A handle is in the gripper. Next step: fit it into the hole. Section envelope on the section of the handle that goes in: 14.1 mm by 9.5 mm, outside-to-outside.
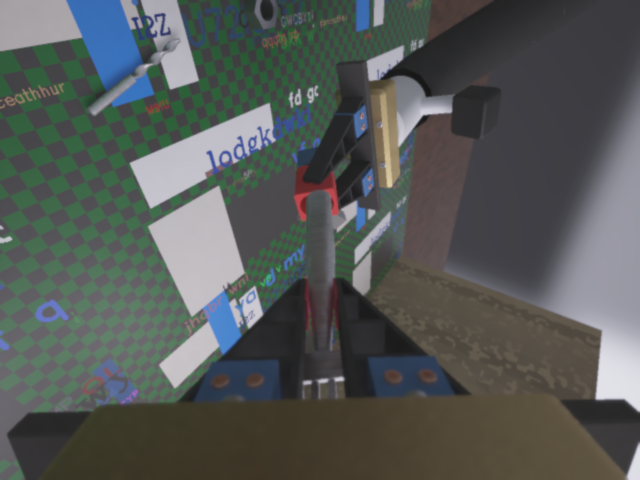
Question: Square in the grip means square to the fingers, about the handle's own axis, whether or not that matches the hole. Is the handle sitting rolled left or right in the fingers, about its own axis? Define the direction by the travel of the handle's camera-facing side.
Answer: Left
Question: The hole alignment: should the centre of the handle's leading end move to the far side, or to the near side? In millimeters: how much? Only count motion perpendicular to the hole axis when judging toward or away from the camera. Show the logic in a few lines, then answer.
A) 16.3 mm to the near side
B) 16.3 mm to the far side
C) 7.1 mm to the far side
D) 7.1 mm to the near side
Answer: Leading end at x=318, y=194, hole at x=316, y=205
Gap along the axis ≈ 12.5 mm
Pushed straight in, it lands at x=318, y=183
Its miss has a component of 22.0 px to the near side
Scale that way ≈ 1.35 px/mm
Offset = 22.0 / 1.35 = 16.3 mm
Answer: B
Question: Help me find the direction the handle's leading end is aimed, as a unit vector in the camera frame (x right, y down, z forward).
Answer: [-0.01, -0.65, 0.76]
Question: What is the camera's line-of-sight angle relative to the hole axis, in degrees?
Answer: 35
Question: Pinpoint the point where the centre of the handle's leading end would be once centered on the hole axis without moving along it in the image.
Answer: x=317, y=216
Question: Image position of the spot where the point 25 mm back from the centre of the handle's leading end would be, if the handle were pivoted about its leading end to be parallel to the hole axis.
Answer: x=319, y=220
